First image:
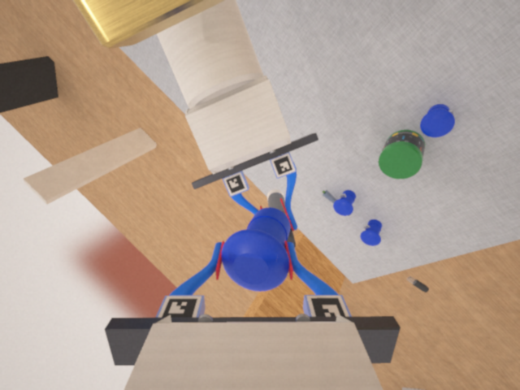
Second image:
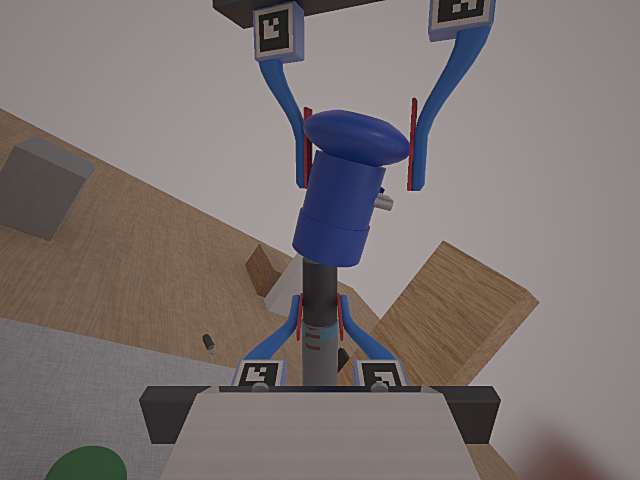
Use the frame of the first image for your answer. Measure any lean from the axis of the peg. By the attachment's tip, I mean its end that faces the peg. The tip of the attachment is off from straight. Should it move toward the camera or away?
toward

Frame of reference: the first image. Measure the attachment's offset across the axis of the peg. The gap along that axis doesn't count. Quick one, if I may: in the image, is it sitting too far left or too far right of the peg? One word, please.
left

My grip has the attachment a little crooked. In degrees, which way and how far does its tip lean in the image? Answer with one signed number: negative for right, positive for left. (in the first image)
-15°

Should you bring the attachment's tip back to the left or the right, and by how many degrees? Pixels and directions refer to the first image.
The left, 15°

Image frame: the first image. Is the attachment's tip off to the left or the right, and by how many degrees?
The right, 15°

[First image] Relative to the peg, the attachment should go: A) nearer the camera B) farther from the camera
B

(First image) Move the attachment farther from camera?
Yes
